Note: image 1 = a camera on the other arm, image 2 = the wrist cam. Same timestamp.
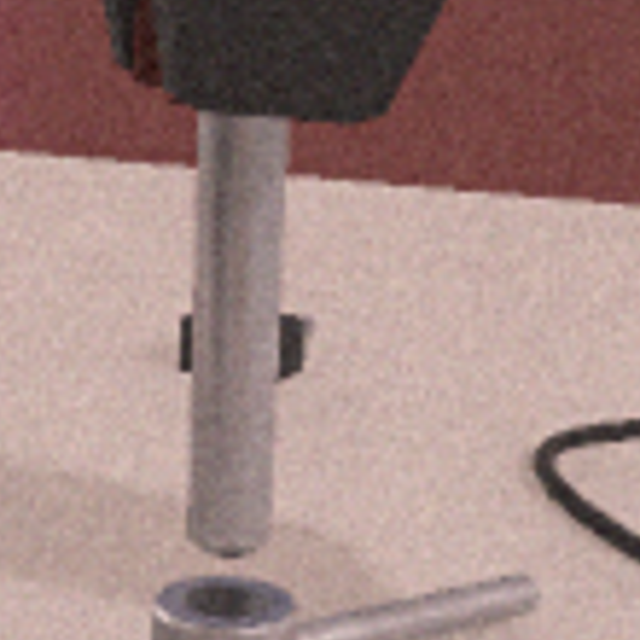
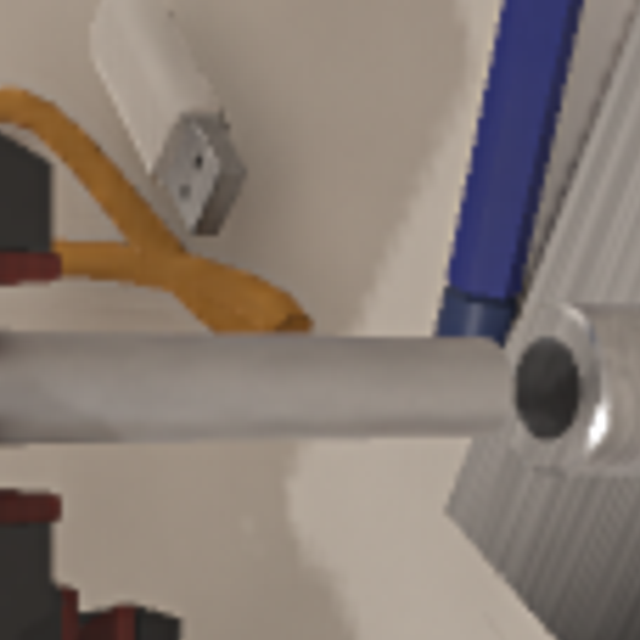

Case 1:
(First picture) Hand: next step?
It's lined up and straight, so guide it straight in.
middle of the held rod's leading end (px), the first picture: [228, 547]
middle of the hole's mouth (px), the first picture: [225, 601]
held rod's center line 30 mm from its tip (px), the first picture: [242, 151]
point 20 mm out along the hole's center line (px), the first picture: [234, 348]
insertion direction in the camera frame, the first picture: [-0.01, 0.95, 0.31]
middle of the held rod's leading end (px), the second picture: [494, 387]
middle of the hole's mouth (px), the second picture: [546, 388]
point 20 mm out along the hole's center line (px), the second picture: [286, 388]
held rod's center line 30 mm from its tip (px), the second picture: [69, 387]
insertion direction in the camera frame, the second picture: [0.85, 0.00, 0.52]
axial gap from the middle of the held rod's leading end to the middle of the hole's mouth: 0.004 m
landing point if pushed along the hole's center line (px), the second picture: [547, 387]
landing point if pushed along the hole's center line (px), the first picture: [226, 600]
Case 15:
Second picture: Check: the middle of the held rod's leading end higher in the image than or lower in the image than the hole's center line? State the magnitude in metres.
0.000 m
